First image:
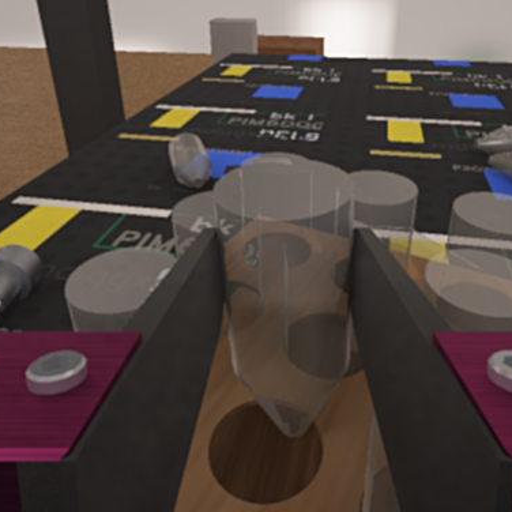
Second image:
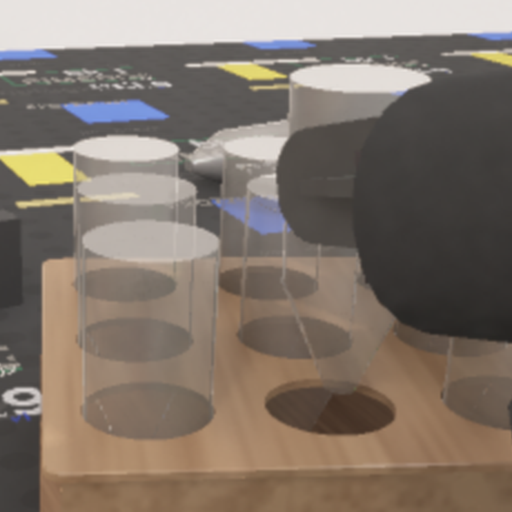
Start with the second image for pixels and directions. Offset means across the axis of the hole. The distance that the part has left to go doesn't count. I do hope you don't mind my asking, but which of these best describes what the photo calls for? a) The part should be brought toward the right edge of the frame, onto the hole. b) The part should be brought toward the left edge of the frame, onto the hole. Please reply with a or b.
b
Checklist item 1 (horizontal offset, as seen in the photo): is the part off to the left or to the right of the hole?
Right
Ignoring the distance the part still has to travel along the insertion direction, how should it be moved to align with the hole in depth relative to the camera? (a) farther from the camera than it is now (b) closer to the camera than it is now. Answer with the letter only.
b
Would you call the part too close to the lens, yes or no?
No
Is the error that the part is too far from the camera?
Yes
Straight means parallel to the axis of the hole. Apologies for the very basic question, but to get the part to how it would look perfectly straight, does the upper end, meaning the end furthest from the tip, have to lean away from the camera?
Yes
